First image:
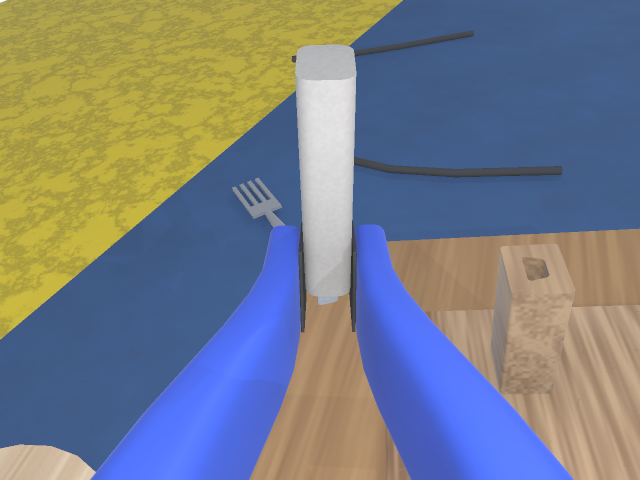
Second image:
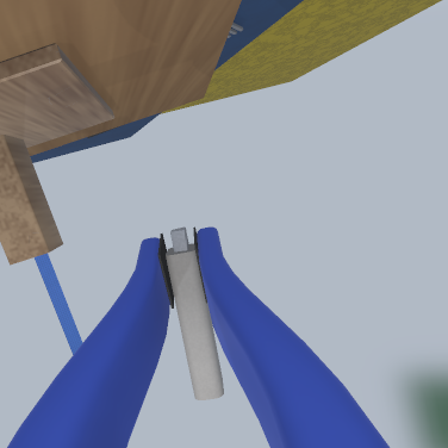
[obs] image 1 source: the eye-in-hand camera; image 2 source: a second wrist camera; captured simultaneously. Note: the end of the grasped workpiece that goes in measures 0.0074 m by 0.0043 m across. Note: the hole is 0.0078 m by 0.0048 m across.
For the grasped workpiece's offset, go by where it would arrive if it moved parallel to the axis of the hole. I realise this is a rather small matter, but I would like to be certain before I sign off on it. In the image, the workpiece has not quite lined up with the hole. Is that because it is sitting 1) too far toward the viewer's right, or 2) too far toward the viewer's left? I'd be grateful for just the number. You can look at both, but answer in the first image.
2

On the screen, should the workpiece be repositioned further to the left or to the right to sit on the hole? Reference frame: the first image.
It should be repositioned further to the right.

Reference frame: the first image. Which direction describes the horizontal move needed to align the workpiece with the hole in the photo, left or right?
Right

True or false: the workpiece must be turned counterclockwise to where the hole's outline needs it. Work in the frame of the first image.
False

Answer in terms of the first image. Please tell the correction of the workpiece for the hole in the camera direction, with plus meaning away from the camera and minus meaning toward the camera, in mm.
+13.5 mm

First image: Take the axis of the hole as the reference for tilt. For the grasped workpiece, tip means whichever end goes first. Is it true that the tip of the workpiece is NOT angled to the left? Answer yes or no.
no

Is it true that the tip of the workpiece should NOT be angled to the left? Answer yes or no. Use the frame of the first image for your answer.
yes

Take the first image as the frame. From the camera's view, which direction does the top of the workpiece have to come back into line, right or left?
Left
